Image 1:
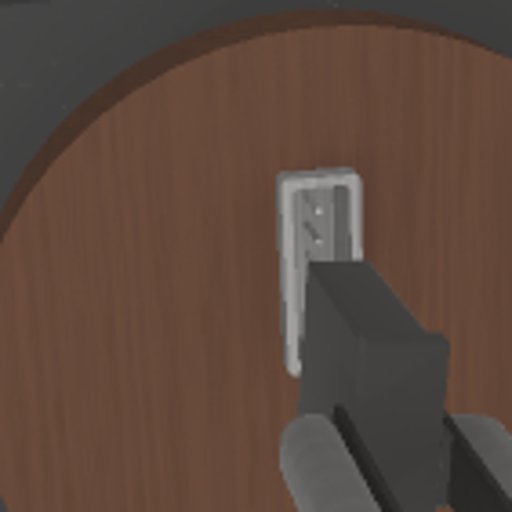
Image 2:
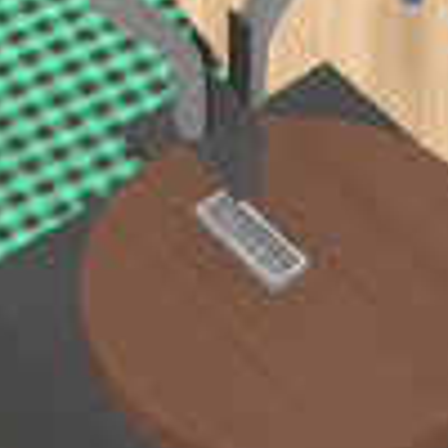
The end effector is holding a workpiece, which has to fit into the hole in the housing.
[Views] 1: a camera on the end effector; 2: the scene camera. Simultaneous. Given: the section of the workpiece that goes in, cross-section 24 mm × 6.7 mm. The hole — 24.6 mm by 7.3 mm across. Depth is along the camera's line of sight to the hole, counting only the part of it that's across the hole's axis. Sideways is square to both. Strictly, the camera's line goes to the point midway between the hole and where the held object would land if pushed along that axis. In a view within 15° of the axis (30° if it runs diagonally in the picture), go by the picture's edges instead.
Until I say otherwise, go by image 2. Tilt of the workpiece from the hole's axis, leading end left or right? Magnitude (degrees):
0°
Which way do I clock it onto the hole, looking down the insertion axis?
Counterclockwise
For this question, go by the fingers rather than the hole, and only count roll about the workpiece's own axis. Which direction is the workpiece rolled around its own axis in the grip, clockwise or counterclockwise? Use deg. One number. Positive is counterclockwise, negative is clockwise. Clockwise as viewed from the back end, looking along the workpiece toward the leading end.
0
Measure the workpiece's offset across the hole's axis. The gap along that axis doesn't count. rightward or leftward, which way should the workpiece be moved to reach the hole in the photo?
rightward
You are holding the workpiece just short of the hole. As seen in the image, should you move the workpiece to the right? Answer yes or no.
Yes
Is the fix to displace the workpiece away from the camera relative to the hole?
Yes
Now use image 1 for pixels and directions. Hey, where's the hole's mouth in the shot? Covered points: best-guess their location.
(323, 277)
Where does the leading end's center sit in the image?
(331, 365)
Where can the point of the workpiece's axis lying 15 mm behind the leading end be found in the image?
(383, 450)
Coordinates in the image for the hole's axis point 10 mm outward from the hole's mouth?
(348, 314)
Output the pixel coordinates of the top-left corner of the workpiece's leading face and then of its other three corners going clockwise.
(306, 259), (370, 259), (355, 468), (293, 468)
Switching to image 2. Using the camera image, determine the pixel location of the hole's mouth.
(251, 234)
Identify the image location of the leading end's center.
(218, 162)
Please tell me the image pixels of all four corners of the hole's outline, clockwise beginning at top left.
(202, 208), (228, 192), (300, 261), (274, 277)
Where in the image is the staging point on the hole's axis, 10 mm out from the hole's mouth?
(252, 205)
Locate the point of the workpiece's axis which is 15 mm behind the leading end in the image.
(219, 114)
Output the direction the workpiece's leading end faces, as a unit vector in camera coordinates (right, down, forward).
[0.06, 0.63, 0.77]
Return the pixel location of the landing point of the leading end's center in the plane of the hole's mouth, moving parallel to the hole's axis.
(216, 240)
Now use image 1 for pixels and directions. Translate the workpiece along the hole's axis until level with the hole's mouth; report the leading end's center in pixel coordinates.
(268, 256)
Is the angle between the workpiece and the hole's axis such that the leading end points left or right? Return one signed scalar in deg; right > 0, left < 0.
-1
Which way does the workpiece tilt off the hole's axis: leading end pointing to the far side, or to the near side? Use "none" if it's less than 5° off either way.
none
